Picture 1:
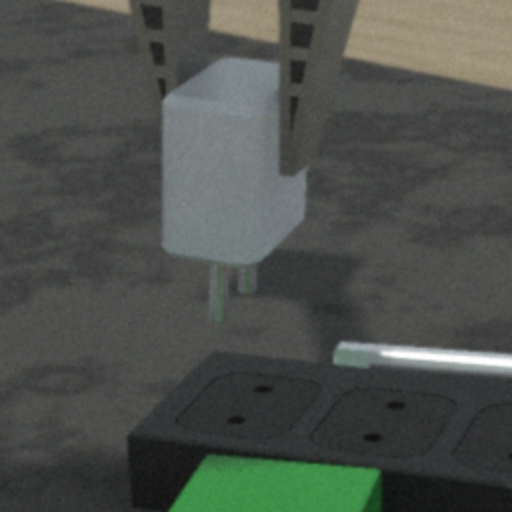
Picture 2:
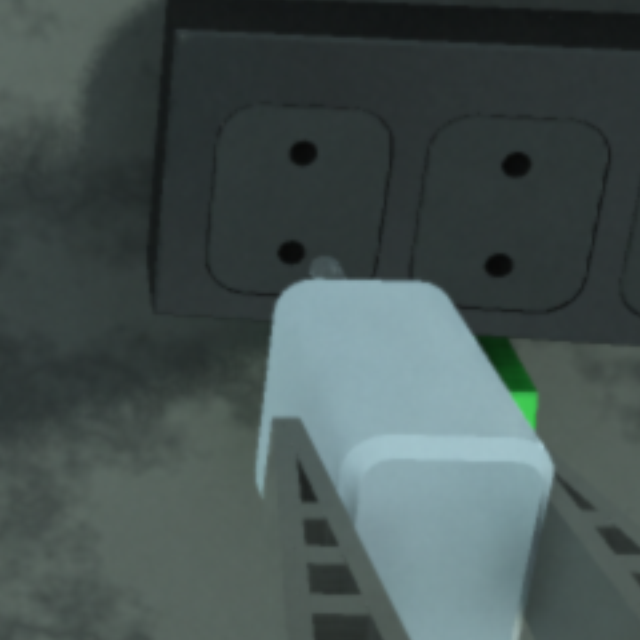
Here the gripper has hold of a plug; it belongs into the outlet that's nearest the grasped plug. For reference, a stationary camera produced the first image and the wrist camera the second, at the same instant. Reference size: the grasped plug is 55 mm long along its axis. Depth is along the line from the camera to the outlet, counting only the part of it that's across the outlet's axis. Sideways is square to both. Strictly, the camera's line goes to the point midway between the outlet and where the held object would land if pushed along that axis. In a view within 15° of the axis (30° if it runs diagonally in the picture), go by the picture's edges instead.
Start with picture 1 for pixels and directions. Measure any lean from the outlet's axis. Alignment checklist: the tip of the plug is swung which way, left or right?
left
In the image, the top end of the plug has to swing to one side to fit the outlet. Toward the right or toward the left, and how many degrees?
Toward the left, 4°
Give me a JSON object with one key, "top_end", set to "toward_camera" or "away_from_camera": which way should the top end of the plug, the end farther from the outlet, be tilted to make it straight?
{"top_end": "away_from_camera"}
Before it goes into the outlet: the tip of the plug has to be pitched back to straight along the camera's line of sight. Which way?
Toward the lens
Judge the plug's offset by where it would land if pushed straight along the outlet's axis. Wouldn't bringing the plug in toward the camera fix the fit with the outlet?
No
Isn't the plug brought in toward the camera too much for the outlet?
Yes
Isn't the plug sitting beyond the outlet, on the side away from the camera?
No
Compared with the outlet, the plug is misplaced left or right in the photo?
Left
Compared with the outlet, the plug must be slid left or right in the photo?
Right
